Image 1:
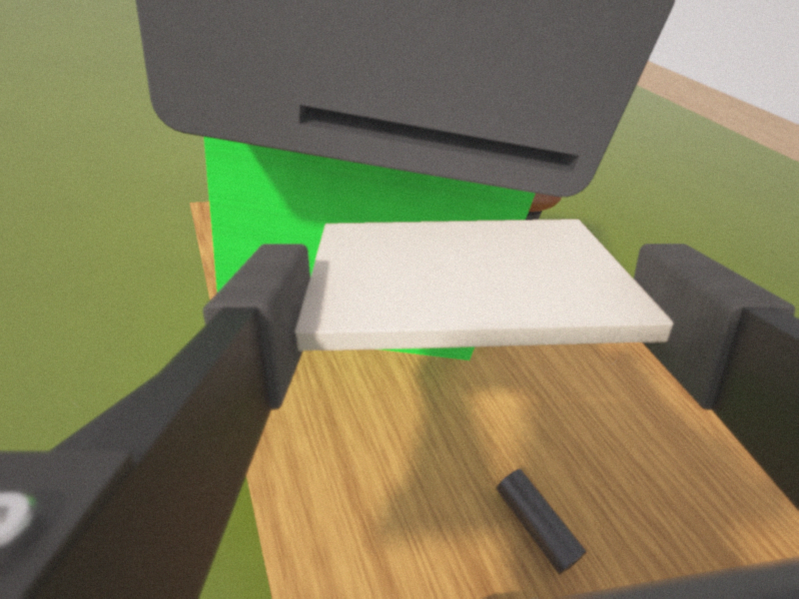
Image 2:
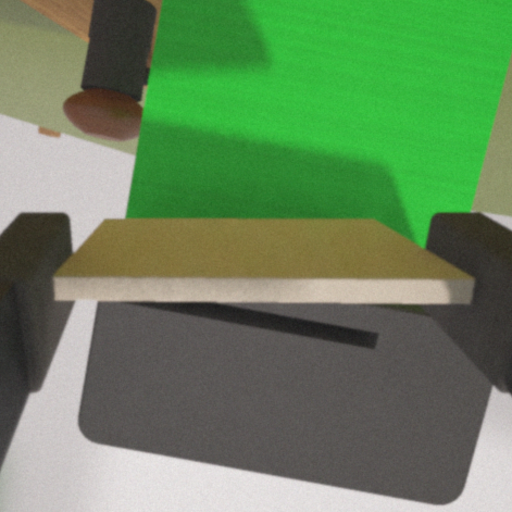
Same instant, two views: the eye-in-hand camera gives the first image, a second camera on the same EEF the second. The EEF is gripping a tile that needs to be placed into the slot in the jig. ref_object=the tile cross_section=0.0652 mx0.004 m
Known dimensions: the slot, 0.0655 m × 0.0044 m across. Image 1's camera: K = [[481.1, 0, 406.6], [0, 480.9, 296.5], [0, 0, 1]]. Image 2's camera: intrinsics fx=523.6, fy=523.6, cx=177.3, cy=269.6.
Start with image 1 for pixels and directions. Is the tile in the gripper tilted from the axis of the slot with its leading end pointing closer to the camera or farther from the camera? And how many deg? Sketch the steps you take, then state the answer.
Leading end at (452,228)
30 mm back along its center line: (469,285)
If it were straight, that would be at (464,303)
The difference has a component of 16.2 px closer to the camera
At about 3.66 px/mm, that's 16.2 / 3.66 = 4.4 mm
Its tail end leans asin(4.4 / 30) = 8° that way, so its leading end points farther from the camera
Final answer: Farther, 8 degrees

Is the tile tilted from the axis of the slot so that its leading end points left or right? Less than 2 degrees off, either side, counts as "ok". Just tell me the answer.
Left

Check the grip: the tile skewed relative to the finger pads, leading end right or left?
Left

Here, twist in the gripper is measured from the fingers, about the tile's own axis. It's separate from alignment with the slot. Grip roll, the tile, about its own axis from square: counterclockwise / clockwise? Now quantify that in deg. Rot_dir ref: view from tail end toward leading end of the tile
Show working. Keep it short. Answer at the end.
Across its leading end, its midline runs from (326,231) to (576,226)
Square in the fingers, that would run from (326,230) to (576,226)
So it's rolled about 0°
Final answer: 0 degrees

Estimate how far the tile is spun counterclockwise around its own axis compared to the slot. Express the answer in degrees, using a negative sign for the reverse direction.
11

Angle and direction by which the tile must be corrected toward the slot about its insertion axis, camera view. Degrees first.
11° clockwise

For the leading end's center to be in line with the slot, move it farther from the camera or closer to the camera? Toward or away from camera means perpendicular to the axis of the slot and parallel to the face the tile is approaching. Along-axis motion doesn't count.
Closer
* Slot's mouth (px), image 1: (442,140)
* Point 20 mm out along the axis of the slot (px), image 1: (449,179)
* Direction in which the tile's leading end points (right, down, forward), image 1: [-0.04, -0.51, 0.86]
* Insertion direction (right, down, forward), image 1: [-0.01, -0.64, 0.77]
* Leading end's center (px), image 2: (237,226)
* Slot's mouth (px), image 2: (250,317)
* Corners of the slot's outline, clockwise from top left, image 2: (123,285), (379,333), (375,349), (121,302)
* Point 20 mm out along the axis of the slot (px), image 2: (261,338)
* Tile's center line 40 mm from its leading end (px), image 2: (254,274)
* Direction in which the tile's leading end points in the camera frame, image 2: [0.04, -0.28, 0.96]
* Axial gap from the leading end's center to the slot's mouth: 1.3 mm
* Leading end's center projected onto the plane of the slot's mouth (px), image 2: (237,226)
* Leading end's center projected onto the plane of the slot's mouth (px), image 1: (452,226)
